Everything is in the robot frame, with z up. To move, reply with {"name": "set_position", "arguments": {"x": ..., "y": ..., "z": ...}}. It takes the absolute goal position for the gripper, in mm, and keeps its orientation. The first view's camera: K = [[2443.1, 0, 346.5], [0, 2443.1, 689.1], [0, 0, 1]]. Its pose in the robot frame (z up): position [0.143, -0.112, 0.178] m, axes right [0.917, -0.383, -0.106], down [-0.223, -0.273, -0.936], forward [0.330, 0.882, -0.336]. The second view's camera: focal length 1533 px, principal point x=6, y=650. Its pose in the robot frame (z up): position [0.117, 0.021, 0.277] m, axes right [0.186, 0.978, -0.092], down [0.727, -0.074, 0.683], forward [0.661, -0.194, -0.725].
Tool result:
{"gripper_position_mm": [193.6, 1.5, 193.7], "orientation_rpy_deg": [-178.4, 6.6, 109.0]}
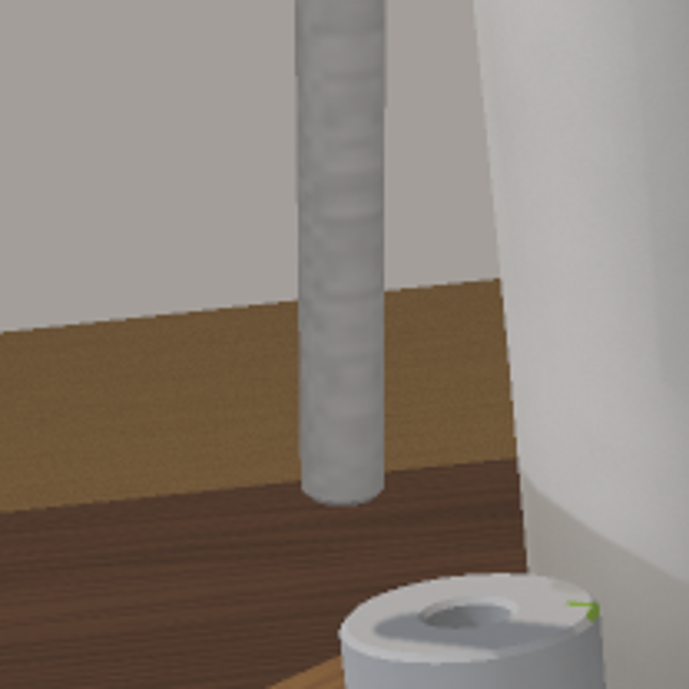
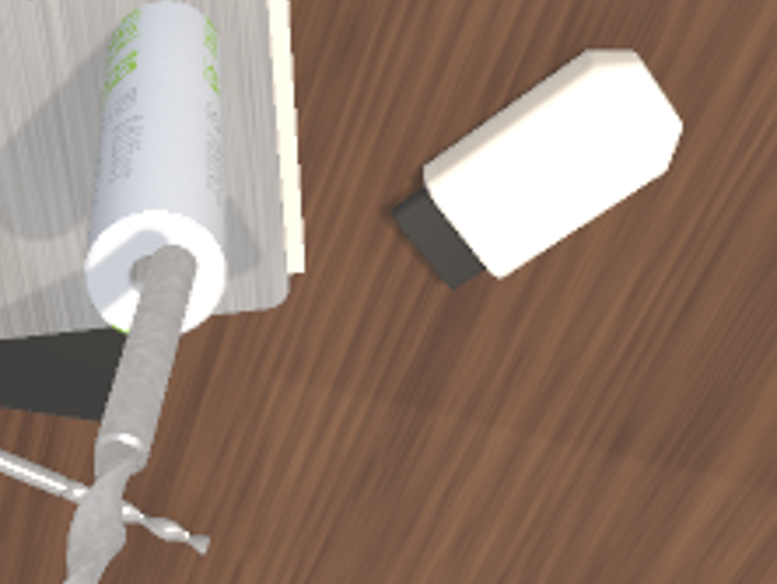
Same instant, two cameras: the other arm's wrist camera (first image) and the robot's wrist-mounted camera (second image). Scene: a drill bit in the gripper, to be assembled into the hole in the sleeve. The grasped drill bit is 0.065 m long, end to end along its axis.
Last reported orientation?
[-178.4, 6.6, 109.0]

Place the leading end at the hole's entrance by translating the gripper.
{"name": "set_position", "arguments": {"x": 199.3, "y": -1.3, "z": 186.2}}

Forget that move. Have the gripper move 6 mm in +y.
{"name": "set_position", "arguments": {"x": 193.6, "y": 7.5, "z": 193.7}}
